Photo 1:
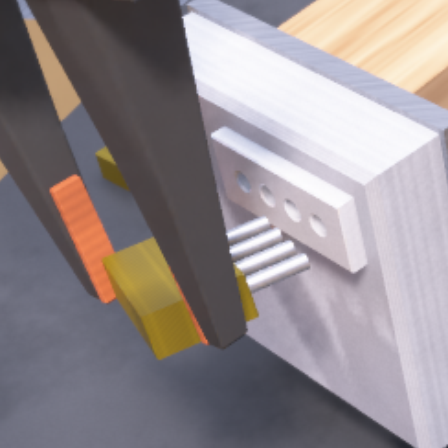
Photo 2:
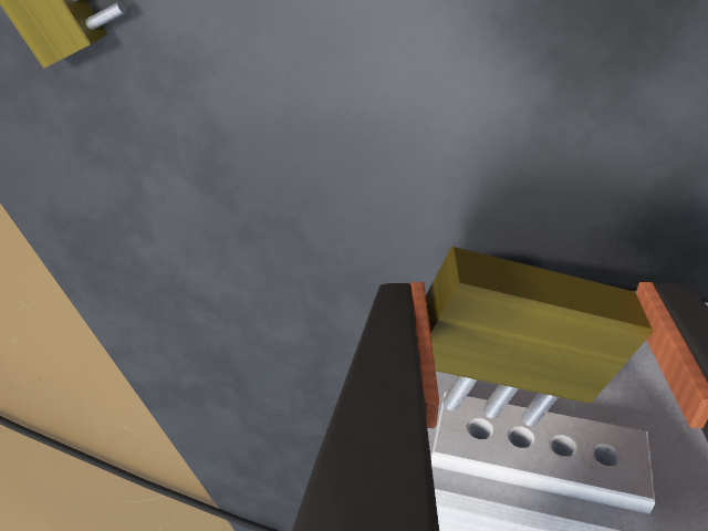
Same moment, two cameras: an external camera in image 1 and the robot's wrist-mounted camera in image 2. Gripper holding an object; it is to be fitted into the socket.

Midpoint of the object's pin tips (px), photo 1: [286, 241]
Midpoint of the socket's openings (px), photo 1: [279, 203]
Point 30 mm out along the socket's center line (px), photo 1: [158, 281]
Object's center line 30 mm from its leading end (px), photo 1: [138, 303]
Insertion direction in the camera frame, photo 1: [0.70, -0.51, 0.50]
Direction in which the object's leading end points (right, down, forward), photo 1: [0.88, -0.39, 0.29]
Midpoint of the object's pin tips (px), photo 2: [470, 407]
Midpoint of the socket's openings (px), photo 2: [541, 441]
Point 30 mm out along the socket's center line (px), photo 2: [573, 327]
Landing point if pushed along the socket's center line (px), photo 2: [465, 439]
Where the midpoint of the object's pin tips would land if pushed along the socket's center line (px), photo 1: [322, 216]

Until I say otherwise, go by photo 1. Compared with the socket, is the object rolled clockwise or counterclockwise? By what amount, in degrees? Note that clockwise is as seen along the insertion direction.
Counterclockwise, 15°

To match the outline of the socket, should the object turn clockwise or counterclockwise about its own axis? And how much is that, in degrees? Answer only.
Clockwise, 15°

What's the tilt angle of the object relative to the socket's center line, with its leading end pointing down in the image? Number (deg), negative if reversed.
11

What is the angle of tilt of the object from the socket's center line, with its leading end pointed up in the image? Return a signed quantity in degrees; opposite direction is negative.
-11

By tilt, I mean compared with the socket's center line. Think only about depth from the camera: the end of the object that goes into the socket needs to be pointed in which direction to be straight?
Away from the camera

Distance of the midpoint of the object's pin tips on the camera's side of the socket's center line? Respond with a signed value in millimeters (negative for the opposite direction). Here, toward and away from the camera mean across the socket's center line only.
13

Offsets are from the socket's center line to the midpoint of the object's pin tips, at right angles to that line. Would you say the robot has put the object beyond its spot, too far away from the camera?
No

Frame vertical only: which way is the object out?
Toward the bottom

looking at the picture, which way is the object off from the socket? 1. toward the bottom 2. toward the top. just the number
1
